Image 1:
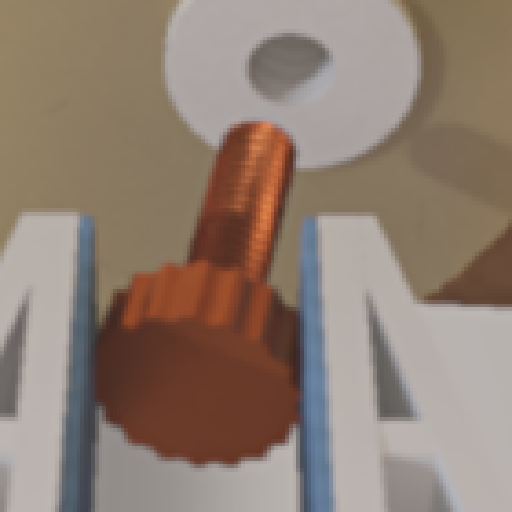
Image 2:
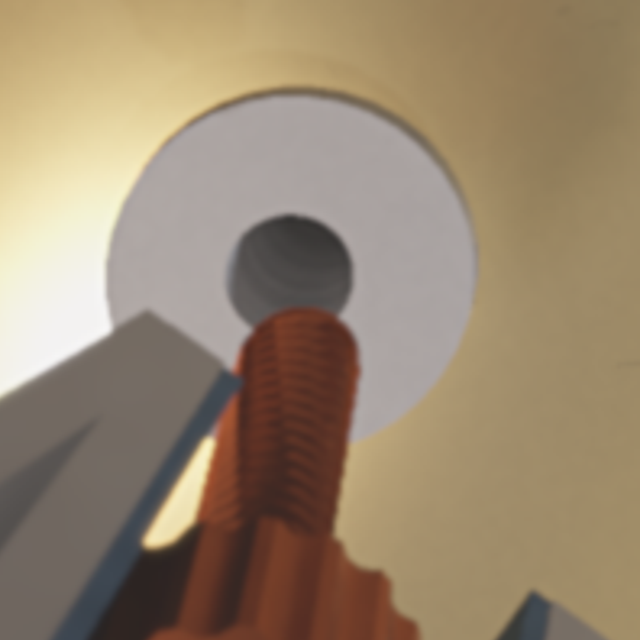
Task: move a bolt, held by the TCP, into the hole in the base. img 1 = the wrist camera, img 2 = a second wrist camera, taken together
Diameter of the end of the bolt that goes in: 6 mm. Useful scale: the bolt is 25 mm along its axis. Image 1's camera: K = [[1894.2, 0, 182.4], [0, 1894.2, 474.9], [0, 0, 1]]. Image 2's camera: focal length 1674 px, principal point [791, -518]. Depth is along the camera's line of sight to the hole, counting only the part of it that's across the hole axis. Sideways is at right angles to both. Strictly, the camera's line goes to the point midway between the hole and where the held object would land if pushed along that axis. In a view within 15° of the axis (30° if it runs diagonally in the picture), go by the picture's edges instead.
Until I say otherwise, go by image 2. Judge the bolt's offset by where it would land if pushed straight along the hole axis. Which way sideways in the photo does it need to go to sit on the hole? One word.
left
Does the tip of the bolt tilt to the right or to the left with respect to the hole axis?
left
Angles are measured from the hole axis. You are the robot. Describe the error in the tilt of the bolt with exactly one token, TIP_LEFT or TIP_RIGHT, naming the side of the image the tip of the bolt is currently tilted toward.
TIP_LEFT
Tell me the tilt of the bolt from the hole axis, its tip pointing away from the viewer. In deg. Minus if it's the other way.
-1
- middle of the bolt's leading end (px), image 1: [259, 149]
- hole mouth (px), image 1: [290, 70]
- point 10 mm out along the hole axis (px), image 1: [285, 155]
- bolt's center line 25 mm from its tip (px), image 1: [193, 393]
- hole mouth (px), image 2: [289, 276]
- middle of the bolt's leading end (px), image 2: [299, 361]
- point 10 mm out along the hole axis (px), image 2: [238, 386]
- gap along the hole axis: 7.9 mm
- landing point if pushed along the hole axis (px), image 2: [335, 277]
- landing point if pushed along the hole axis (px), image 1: [264, 83]
